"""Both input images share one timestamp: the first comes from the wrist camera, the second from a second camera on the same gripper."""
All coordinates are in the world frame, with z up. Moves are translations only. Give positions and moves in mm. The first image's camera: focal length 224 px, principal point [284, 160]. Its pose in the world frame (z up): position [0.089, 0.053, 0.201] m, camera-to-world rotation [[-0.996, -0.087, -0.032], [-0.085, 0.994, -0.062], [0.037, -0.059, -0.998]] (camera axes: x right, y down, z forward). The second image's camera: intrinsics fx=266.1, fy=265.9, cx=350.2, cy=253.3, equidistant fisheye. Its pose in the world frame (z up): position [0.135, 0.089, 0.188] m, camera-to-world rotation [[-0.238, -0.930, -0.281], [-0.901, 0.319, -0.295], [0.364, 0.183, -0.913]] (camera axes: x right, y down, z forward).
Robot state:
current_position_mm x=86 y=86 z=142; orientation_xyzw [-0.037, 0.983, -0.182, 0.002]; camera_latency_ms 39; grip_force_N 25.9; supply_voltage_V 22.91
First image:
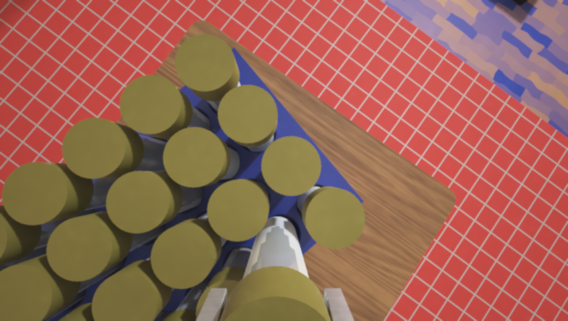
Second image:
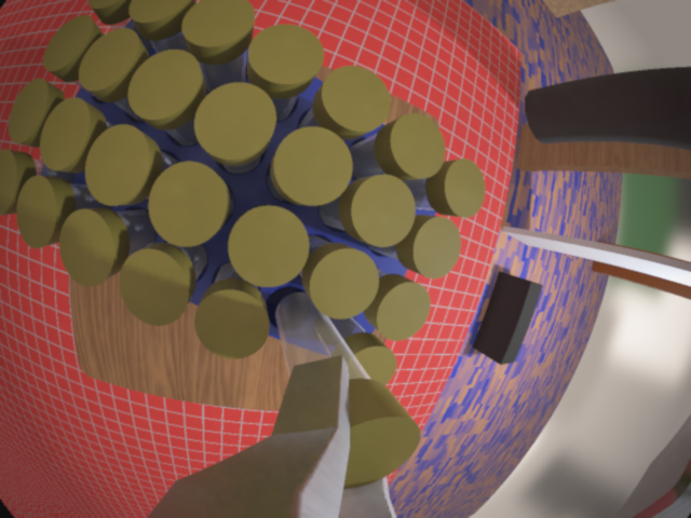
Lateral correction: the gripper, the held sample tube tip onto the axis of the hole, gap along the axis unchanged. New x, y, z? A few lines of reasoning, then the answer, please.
Now at x=86 y=86 z=142
Move by x=-3 y=3 z=0
x: 86 - 3 = 83
y: 86 + 3 = 89
z: 142 + 0 = 142
Answer: x=83 y=89 z=142
